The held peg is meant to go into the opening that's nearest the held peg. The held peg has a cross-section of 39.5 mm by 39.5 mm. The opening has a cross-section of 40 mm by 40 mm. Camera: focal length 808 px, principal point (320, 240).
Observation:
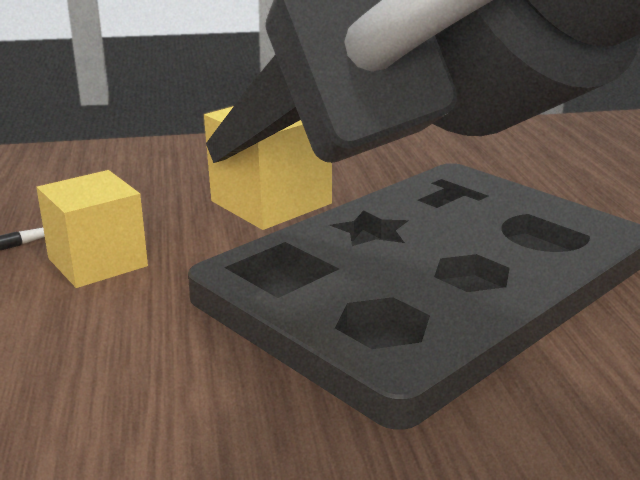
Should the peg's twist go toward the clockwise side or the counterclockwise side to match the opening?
counterclockwise
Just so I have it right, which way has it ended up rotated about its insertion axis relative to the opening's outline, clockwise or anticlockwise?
Clockwise
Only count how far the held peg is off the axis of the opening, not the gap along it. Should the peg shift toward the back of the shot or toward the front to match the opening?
Toward the back
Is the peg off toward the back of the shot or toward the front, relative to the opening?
Toward the front
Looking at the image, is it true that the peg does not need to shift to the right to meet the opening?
No
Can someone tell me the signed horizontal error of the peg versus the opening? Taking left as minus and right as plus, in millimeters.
-4 mm
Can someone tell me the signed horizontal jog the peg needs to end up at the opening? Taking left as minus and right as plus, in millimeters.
+4 mm
